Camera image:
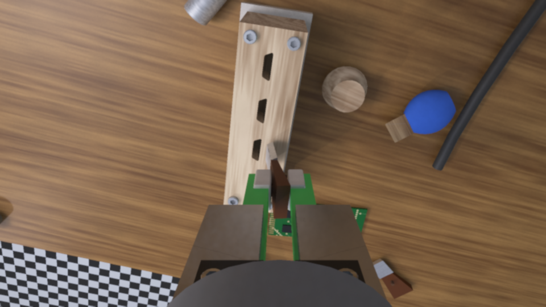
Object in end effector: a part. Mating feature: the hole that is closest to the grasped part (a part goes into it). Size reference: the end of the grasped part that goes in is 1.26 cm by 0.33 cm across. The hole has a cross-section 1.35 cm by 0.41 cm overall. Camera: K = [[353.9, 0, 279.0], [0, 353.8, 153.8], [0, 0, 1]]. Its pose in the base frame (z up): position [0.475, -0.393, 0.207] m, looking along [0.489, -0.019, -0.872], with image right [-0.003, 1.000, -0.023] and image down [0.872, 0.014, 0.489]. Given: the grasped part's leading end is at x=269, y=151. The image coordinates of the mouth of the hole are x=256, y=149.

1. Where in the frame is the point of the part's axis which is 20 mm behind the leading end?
x=274, y=172

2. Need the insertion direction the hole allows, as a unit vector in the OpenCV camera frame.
[0.02, -0.49, 0.87]

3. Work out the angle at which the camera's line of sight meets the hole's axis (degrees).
29.0

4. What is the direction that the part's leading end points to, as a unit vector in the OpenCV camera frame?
[-0.15, -0.51, 0.84]

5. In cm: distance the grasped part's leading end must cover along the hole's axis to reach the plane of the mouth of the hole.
0.20 cm

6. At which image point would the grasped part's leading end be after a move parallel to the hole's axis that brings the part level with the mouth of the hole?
x=269, y=150

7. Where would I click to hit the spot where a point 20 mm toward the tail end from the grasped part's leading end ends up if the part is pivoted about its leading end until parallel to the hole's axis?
x=267, y=172

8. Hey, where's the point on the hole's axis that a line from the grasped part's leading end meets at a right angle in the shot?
x=256, y=151

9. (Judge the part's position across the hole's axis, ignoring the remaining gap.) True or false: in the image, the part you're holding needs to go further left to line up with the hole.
True

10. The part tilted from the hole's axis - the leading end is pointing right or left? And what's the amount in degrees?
10.3° left

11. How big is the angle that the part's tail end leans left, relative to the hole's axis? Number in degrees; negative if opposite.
-10.3

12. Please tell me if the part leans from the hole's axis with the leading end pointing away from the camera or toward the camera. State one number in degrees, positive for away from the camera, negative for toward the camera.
-0.5

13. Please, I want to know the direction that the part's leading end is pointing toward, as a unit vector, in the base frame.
[-0.03, -0.18, -0.98]

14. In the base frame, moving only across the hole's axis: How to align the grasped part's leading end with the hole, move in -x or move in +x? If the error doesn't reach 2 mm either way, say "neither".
neither

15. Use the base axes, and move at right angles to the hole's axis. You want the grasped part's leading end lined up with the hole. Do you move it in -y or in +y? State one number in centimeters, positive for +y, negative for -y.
-0.69

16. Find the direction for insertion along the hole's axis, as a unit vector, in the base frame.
[0.00, 0.00, -1.00]
